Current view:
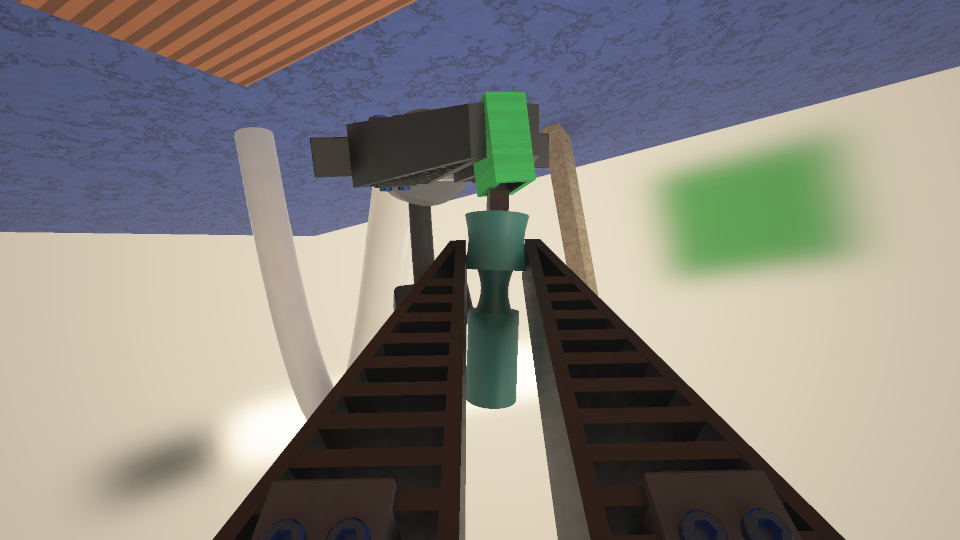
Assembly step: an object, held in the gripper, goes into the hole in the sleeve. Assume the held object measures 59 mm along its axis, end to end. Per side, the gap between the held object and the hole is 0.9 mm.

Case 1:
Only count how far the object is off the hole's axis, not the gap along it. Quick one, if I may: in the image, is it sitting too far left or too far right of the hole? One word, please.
left

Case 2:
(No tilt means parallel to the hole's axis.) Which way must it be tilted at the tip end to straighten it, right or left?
left
